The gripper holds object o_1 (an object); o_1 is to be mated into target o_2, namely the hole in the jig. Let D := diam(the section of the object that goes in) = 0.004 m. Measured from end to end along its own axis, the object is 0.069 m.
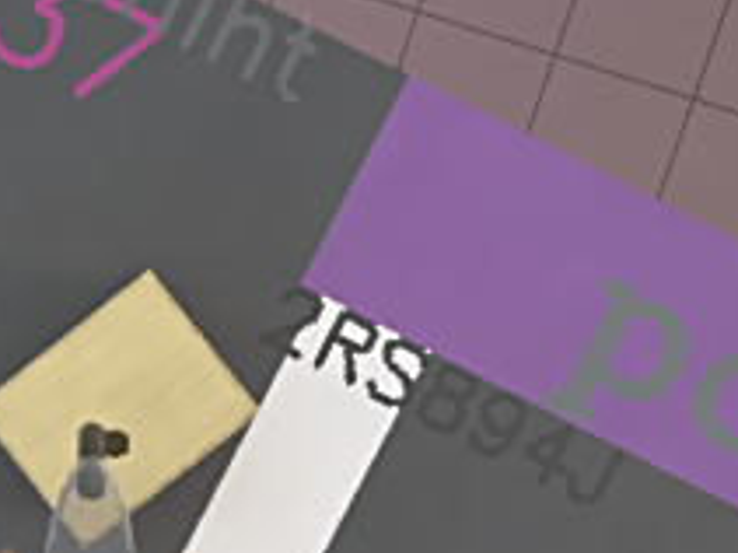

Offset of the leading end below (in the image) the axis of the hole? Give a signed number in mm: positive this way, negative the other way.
-2

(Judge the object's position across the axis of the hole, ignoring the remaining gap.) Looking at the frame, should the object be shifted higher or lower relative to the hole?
Lower

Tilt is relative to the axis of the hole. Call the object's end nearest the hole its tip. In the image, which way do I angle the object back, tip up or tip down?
Tip down

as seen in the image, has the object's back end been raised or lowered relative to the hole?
it's been lowered.
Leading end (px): (92, 434)
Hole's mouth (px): (115, 443)
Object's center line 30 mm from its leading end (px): (90, 537)
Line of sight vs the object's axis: 24 degrees
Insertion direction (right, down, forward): [0.07, -0.04, 1.00]
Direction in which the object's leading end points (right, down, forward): [0.04, -0.40, 0.91]

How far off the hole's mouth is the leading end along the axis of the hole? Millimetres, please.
Unclear when looking along the axis: probably 8 to 33 mm. A look from the side would settle it.
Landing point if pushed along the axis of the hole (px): (96, 429)
